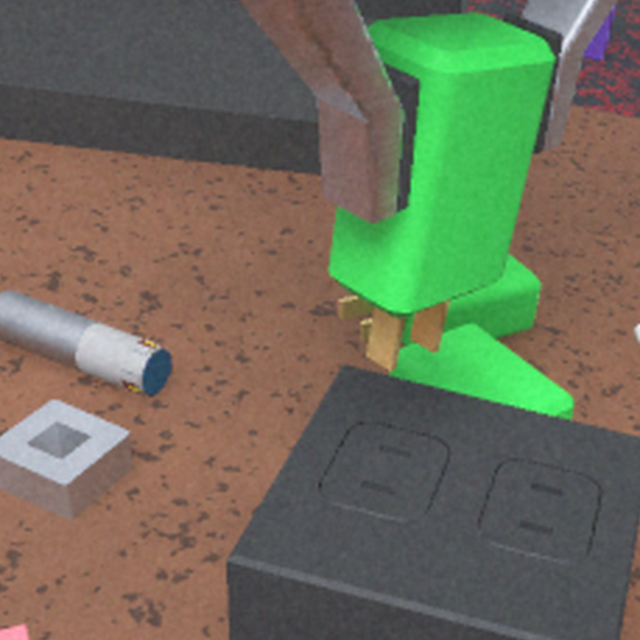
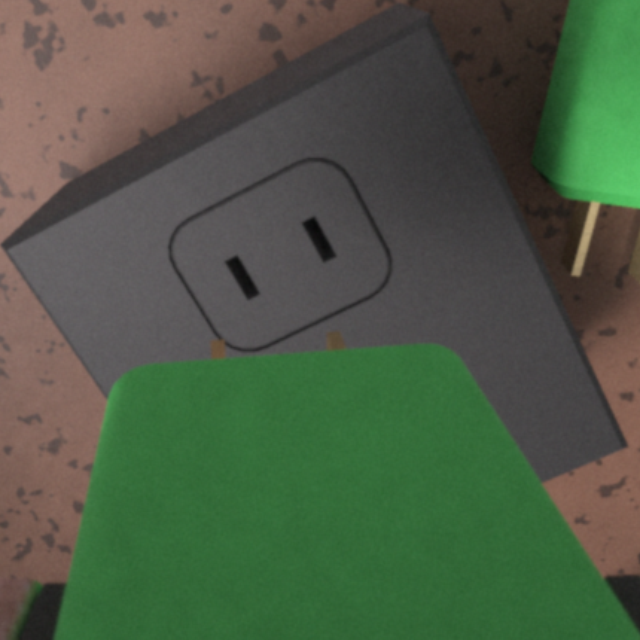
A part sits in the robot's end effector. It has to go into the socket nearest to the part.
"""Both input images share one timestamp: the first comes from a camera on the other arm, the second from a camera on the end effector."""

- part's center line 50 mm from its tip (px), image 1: (452, 91)
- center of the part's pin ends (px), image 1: (402, 355)
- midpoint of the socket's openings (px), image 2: (280, 259)
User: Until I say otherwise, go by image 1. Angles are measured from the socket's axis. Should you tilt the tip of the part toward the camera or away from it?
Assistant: away
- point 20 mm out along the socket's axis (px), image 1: (394, 392)
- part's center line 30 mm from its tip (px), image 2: (310, 545)
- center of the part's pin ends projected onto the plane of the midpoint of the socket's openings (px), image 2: (282, 265)
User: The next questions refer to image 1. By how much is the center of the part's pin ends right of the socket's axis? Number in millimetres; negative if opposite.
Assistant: 1
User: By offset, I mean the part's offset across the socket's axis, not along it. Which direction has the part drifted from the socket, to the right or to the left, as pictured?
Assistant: It has drifted to the right.
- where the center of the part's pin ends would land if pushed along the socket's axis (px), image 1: (391, 470)
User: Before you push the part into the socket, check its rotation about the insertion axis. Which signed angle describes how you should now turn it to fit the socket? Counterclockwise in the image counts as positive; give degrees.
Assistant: +26°
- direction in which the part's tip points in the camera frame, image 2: [-0.10, -0.33, 0.94]
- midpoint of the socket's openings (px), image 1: (386, 468)
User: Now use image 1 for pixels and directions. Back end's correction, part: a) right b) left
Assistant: b
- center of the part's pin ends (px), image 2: (276, 359)
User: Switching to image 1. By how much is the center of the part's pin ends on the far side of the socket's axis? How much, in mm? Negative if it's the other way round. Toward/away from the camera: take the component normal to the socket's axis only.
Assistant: 0
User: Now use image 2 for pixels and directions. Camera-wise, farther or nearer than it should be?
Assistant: Farther
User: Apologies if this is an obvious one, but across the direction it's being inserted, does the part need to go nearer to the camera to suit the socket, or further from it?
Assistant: nearer
